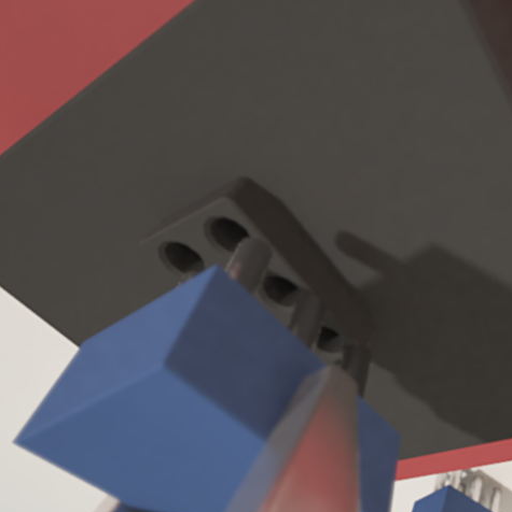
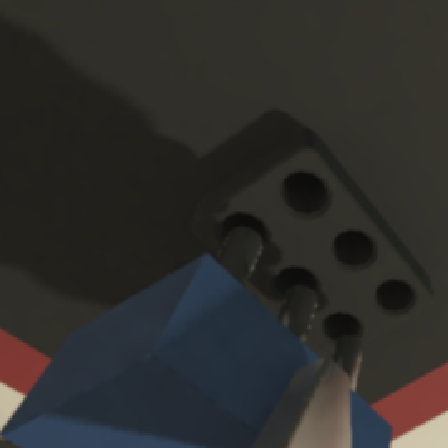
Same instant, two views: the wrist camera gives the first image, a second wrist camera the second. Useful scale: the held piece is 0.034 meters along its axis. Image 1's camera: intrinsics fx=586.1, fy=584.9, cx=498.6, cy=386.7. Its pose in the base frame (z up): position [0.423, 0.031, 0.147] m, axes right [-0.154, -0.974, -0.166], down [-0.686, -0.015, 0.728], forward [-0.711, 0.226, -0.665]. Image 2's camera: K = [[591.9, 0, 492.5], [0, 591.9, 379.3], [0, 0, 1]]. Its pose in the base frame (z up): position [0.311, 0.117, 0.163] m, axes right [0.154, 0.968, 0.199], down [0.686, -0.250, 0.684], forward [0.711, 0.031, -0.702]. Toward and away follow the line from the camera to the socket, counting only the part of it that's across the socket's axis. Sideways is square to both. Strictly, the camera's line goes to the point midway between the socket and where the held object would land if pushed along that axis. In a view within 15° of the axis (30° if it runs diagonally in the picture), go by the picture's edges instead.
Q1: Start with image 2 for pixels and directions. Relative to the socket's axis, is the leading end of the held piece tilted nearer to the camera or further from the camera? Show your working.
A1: Leading end at [273, 311]
20 mm back along its center line: [239, 402]
If it were straight, that would be at [265, 397]
The difference has a component of 7.6 px further from the camera
At about 5.05 px/mm, that's 7.6 / 5.05 = 1.5 mm
Its back end leans asin(1.5 / 20) = 4° that way, so its leading end points nearer to the camera
Answer: Nearer
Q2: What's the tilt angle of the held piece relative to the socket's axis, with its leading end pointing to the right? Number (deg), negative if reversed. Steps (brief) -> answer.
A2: Leading end at [273, 311]
20 mm back along its center line: [239, 402]
If it were straight, that would be at [265, 397]
The difference has a component of 26.0 px to the left
At about 7.7 px/mm, that's 26.0 / 7.7 = 3.4 mm
Its back end leans asin(3.4 / 20) = 10° that way, so its leading end points to the right
Answer: 10
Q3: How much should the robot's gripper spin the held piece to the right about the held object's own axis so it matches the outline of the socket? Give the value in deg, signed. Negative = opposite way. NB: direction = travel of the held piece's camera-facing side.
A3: 1
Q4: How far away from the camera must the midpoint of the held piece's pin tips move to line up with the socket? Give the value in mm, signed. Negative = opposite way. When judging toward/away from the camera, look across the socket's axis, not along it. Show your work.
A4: Image 2: leading end at [273, 311], socket at [324, 268]
Image 1: leading end at [283, 320], socket at [257, 303]
Let g be the gap along the axis, d the offset away from image 2's camera, and s the offset to the right in image 2
s ≈ -7.6 mm
In image 2 it looks 7.3 mm out along the axis: 0.54 g + 0.84 d + 0.06 s = 7.3
In image 1 it looks 0.1 mm out along the axis: 0.77 g - 0.58 d + 0.27 s = 0.1
Solving: g = 6.6 mm, d = 5.0 mm
Answer: -5.0
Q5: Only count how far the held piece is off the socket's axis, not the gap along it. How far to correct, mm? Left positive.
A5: -7.6 mm
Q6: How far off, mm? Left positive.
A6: 7.6 mm
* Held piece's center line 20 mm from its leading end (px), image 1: [249, 411]
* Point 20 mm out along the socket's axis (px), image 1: [200, 385]
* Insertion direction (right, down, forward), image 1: [0.17, -0.73, 0.67]
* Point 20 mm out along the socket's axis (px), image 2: [324, 344]
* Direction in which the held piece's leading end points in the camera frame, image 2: [-0.02, -0.72, 0.70]
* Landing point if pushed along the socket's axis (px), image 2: [276, 288]
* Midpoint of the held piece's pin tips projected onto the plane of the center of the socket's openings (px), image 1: [298, 296]
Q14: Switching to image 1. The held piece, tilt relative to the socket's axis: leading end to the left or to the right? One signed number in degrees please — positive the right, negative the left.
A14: -7
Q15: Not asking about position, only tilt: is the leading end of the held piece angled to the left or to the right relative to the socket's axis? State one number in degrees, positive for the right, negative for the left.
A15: -7
